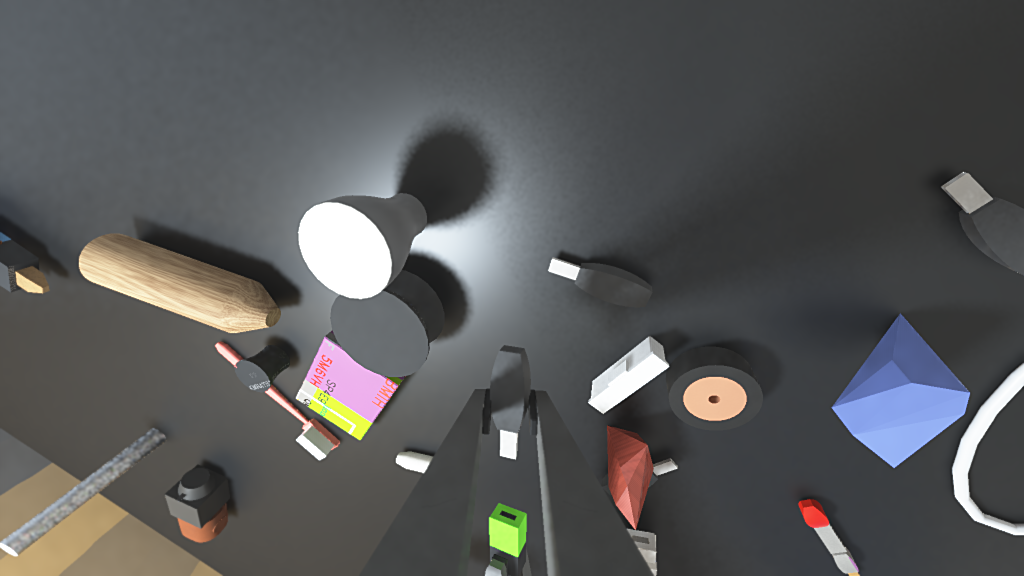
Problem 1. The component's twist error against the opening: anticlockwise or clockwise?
The twist error is anticlockwise.
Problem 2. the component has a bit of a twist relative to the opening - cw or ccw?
ccw
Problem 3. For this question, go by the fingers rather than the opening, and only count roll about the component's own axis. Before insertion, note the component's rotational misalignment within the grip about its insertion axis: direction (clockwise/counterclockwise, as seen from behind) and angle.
Clockwise, 17°
